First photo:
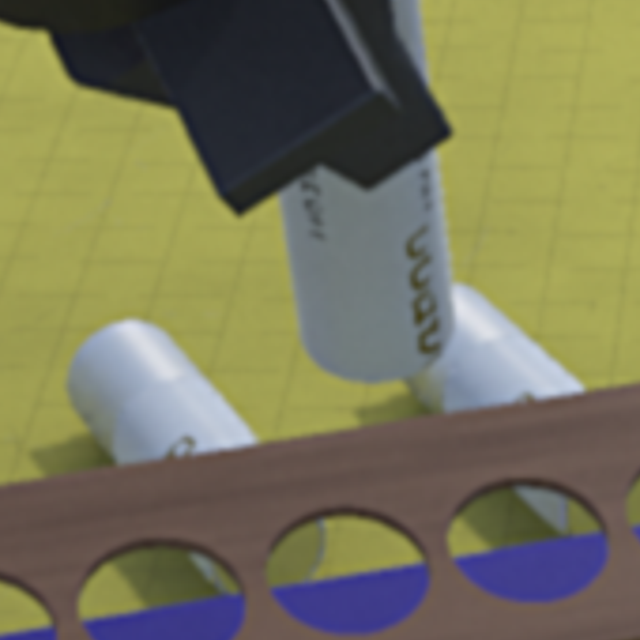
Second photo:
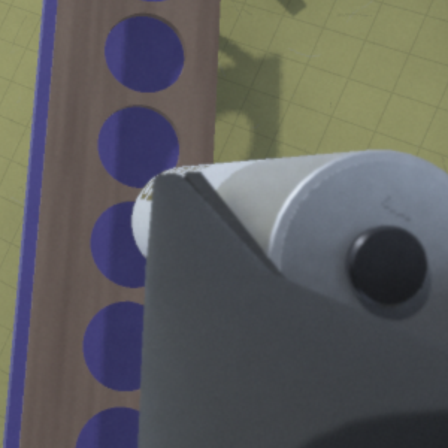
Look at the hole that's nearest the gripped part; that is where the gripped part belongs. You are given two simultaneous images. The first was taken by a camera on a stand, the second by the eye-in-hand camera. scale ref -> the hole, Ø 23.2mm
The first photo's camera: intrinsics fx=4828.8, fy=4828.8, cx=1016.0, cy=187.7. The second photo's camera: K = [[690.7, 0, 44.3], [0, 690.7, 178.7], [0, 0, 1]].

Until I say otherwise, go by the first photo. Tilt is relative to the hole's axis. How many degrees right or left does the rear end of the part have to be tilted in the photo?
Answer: 9° right.
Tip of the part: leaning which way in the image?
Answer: Right
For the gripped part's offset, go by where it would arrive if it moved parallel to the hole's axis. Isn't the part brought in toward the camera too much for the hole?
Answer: No
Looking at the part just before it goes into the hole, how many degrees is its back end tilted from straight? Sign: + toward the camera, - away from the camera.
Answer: +2°
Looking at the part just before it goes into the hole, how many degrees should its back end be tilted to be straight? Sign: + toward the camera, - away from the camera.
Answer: -2°
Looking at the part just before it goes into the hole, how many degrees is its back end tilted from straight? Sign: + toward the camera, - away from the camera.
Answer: +2°
